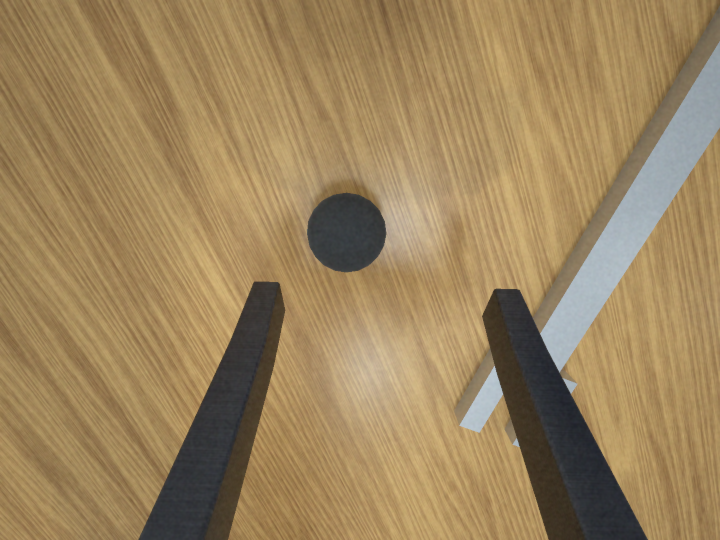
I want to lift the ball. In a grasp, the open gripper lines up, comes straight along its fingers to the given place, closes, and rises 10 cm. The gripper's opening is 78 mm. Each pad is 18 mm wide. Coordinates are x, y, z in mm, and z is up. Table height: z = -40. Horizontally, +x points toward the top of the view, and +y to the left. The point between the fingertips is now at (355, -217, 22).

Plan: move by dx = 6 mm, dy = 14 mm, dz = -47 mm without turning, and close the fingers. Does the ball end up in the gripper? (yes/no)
yes
